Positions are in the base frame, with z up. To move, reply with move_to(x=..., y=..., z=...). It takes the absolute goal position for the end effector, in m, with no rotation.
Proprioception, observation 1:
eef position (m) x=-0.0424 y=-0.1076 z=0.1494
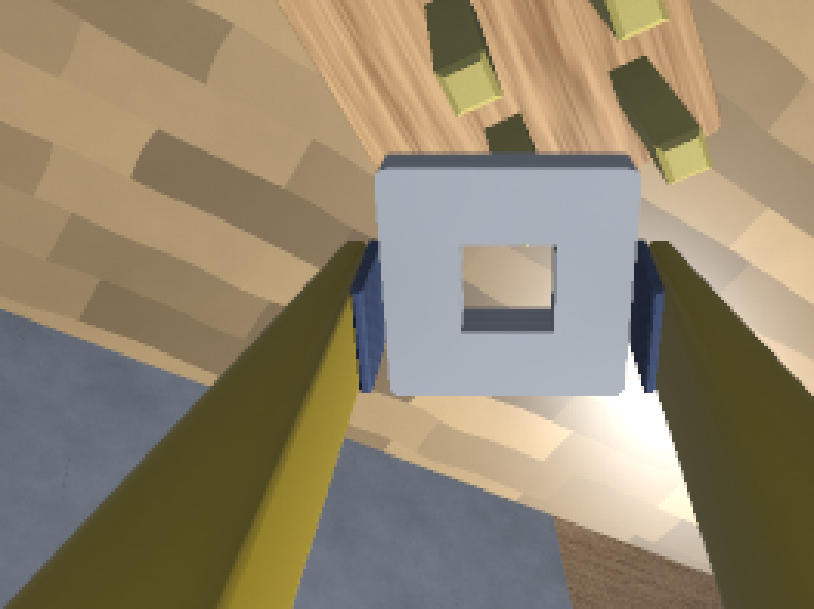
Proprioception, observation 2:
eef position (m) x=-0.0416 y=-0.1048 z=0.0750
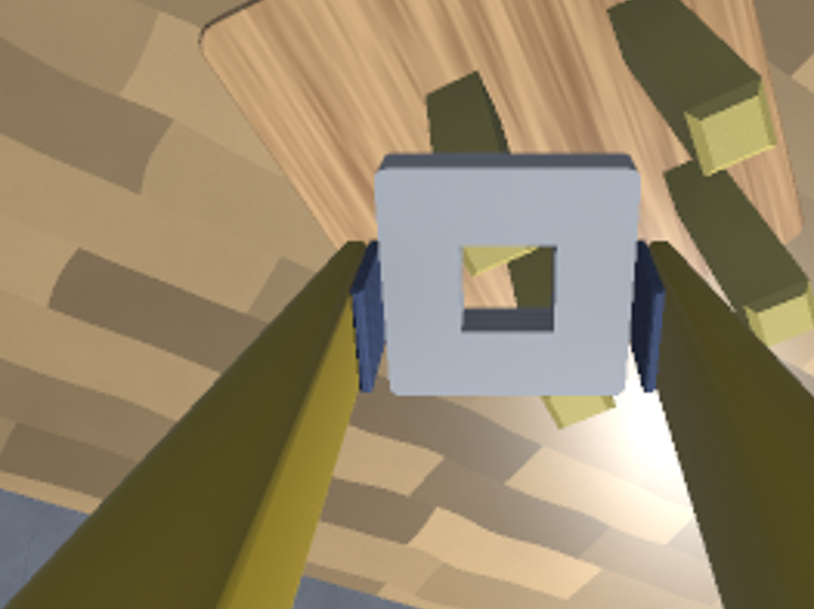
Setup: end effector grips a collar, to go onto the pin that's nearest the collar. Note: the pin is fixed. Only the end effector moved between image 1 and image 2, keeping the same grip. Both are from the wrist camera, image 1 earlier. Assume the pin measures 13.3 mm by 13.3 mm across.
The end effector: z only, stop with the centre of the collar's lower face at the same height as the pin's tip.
move_to(x=-0.0416, y=-0.1048, z=0.0693)
